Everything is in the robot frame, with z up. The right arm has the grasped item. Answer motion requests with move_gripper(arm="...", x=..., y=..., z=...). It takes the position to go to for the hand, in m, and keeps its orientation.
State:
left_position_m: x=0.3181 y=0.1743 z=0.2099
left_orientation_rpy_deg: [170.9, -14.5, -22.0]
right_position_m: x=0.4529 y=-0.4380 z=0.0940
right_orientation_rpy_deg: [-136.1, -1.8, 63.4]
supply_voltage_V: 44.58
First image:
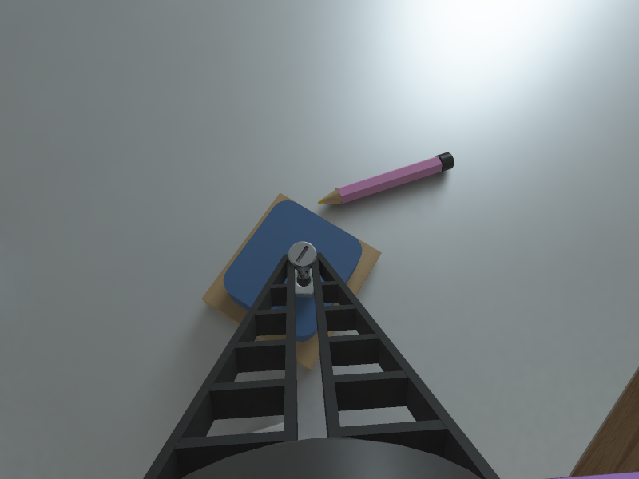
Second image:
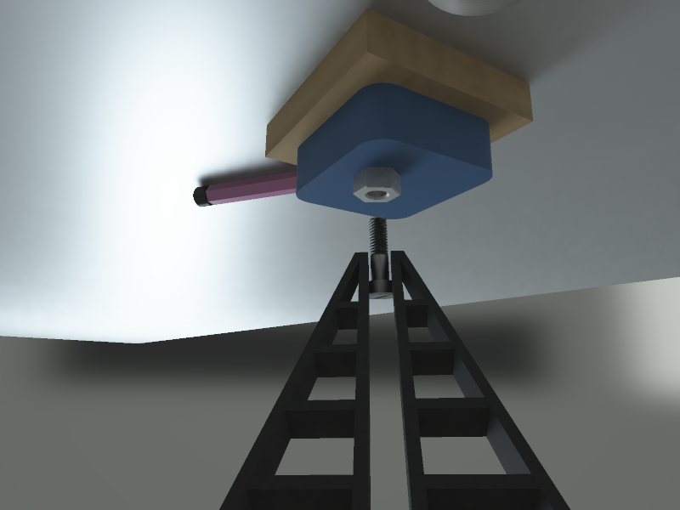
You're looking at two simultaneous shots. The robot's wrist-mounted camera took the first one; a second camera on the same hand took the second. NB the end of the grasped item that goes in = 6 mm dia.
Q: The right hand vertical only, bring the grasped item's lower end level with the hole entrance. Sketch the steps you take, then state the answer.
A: Now at x=0.4529 y=-0.4380 z=0.0940
Move by x=0.0000 y=0.0000 z=-0.0084
x: 0.4529 + 0.0000 = 0.4529
y: -0.4380 + 0.0000 = -0.4380
z: 0.0940 - 0.0084 = 0.0856
Final answer: move_gripper(arm="right", x=0.4529, y=-0.4380, z=0.0856)
